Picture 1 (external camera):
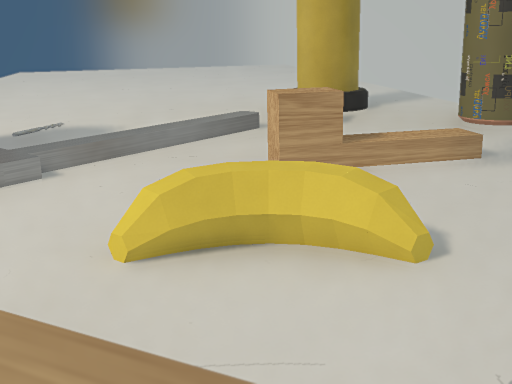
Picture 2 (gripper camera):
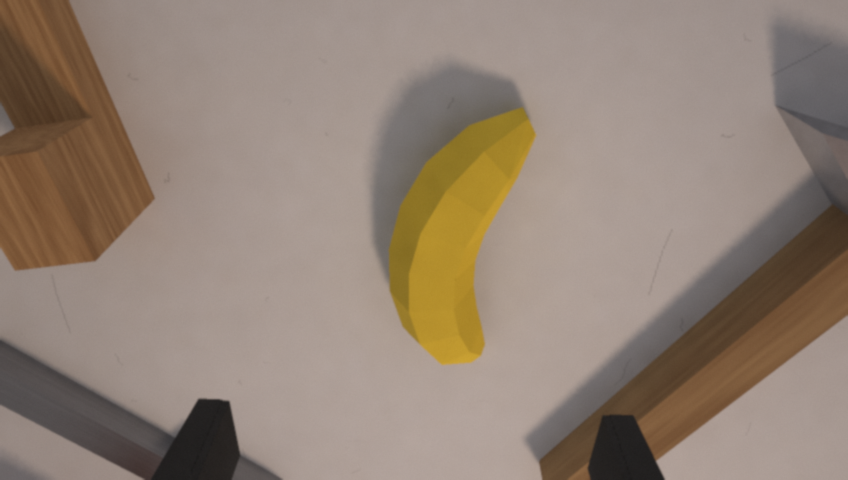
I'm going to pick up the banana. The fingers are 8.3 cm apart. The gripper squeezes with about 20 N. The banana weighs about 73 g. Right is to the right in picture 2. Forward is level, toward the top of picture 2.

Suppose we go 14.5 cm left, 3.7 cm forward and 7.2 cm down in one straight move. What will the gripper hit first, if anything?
Nothing
